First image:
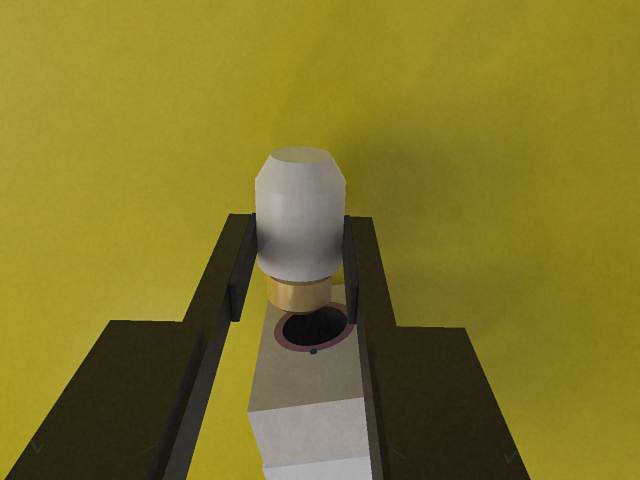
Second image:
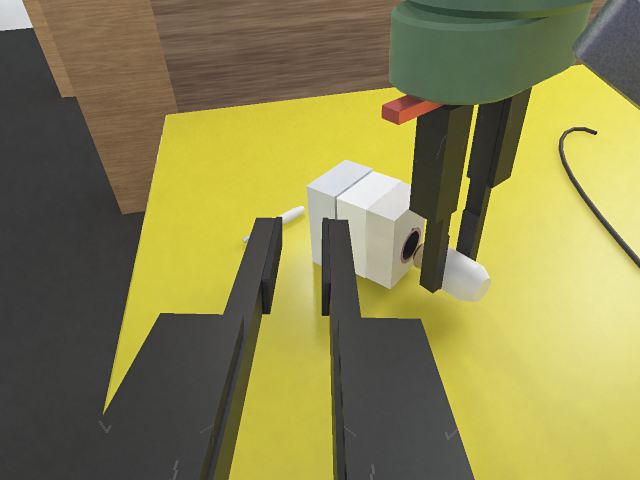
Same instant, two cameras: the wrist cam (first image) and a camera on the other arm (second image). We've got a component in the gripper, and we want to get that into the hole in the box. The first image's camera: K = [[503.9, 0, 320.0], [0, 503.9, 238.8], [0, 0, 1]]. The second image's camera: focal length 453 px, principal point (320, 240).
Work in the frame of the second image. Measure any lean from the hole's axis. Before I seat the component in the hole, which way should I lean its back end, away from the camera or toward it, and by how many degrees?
Away from the camera, by 8 degrees.
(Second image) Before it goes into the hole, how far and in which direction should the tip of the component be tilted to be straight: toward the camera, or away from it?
8° toward the camera
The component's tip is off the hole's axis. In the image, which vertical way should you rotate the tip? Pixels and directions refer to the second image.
Down
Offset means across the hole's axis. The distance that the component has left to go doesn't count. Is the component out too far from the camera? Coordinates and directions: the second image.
Yes
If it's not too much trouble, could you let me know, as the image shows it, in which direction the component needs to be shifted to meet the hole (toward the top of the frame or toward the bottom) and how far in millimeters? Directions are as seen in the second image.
Toward the top of the frame, 1.6 mm
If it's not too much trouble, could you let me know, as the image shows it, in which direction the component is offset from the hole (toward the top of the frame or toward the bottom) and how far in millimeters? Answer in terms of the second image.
Toward the bottom of the frame, 1.6 mm
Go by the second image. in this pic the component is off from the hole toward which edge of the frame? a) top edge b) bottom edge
b
